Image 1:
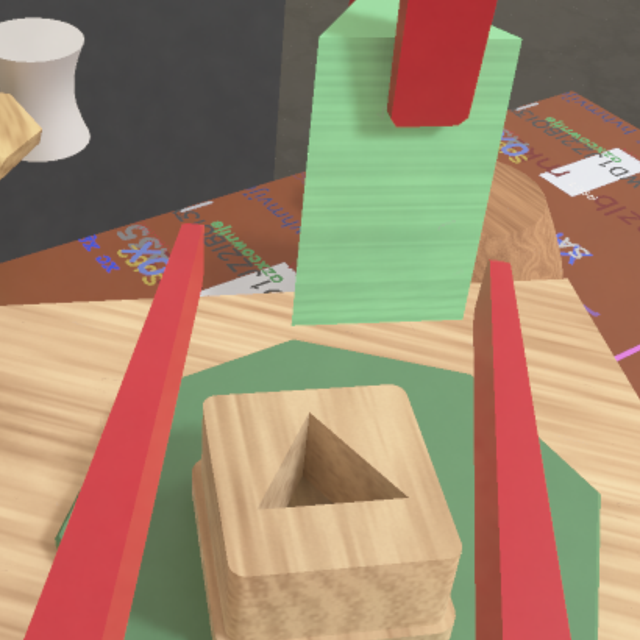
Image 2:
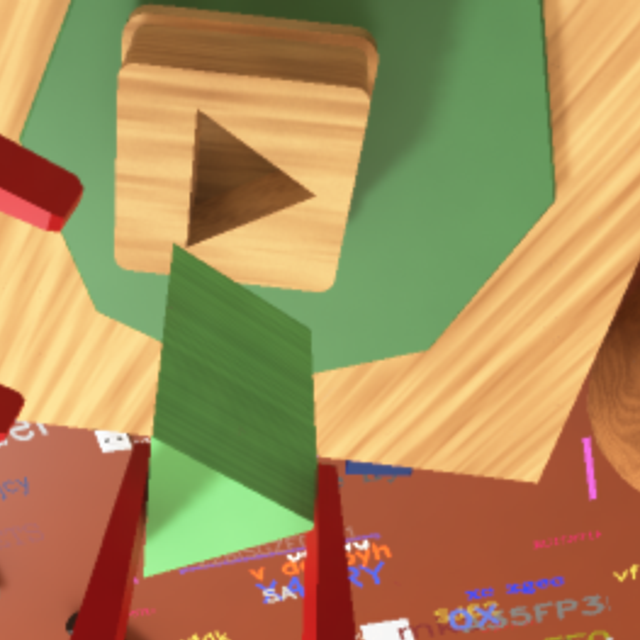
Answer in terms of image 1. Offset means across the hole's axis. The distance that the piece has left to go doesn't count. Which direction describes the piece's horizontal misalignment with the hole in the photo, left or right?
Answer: Right
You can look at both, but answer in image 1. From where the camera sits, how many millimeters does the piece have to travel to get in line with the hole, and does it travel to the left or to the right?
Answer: 3.2 mm, to the left
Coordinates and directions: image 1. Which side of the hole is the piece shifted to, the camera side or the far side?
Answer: The far side, 1.3 mm.
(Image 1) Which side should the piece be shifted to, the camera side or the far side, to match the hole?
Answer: The camera side, 1.3 mm.
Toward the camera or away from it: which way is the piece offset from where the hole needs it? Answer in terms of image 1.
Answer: Away
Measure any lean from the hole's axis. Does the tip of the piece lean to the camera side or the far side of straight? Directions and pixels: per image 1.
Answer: It leans to the camera side, by 3°.
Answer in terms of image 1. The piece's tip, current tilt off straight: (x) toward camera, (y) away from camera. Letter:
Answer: x
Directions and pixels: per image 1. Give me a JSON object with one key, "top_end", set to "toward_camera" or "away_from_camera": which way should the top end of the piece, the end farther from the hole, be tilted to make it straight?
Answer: {"top_end": "toward_camera"}
